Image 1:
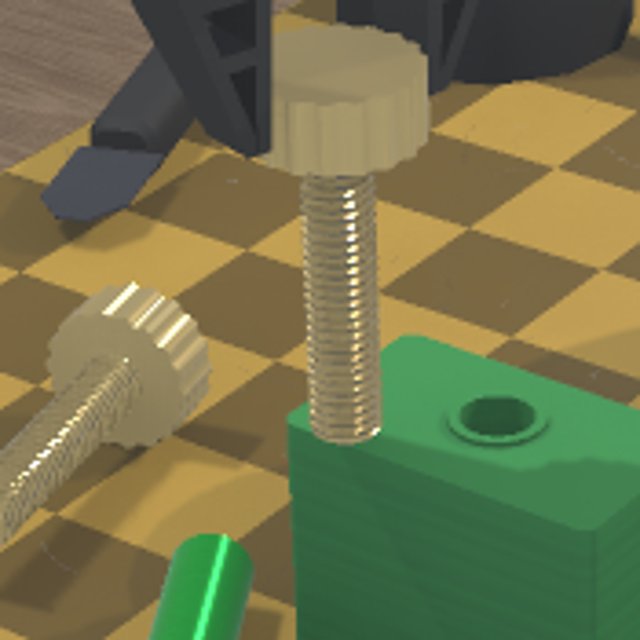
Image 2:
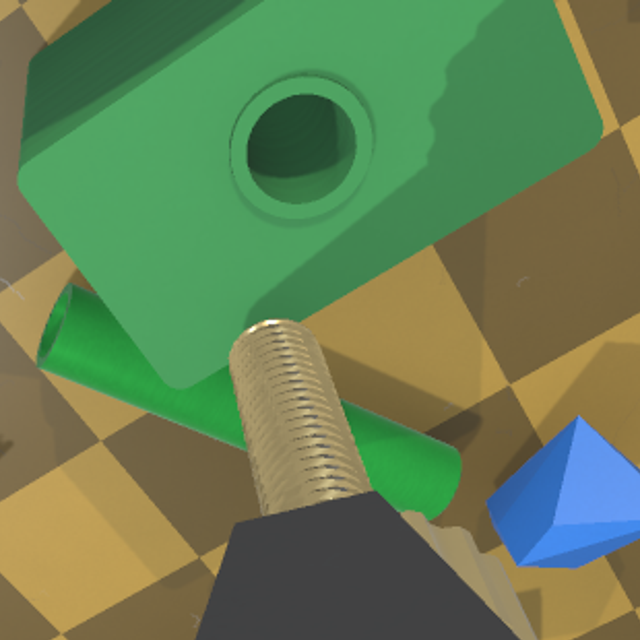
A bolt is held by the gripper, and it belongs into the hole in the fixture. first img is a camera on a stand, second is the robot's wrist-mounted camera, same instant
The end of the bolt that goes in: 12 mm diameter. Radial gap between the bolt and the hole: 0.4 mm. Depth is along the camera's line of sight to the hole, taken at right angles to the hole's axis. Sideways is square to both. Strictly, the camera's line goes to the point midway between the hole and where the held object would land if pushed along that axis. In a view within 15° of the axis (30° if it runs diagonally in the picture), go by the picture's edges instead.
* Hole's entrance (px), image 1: (497, 416)
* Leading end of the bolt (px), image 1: (346, 426)
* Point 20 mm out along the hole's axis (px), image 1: (496, 309)
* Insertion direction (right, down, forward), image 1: [0.02, 0.84, 0.54]
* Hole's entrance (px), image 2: (301, 150)
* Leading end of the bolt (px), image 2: (274, 358)
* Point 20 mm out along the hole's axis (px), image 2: (333, 218)
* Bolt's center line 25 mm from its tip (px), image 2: (307, 470)
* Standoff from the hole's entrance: 0.29 cm
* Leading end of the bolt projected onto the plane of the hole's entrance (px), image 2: (271, 347)
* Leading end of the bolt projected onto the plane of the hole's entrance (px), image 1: (347, 441)
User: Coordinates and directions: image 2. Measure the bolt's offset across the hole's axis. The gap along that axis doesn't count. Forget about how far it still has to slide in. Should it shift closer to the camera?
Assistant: Yes
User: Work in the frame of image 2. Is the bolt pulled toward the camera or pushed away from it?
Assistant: pushed
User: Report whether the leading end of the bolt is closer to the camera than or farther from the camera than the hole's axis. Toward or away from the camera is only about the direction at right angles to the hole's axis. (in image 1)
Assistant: Closer
